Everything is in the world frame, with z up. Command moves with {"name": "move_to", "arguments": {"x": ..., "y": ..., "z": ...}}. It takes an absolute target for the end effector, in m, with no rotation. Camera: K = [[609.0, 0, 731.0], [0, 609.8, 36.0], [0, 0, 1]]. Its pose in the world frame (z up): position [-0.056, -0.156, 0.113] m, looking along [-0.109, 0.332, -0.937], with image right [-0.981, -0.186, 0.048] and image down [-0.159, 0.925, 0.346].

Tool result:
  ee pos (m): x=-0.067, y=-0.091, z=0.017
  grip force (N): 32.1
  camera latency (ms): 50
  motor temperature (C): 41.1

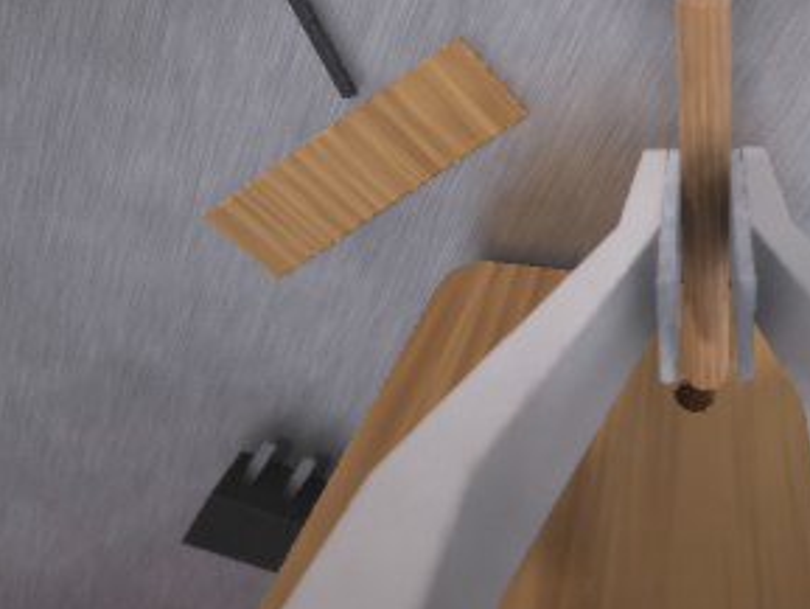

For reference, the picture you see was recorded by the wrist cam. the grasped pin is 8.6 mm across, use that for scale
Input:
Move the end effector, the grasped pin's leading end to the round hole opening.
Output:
{"name": "move_to", "arguments": {"x": -0.067, "y": -0.075, "z": 0.008}}
